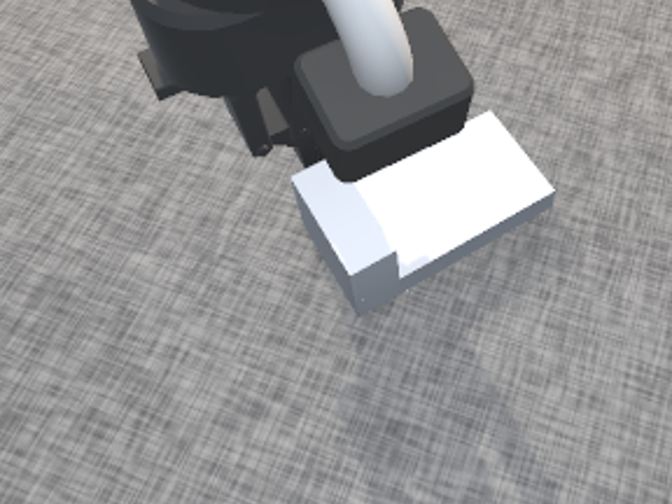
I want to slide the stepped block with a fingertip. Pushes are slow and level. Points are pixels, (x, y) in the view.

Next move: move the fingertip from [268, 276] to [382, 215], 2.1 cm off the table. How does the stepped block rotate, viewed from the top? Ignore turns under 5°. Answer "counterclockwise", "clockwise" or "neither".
neither
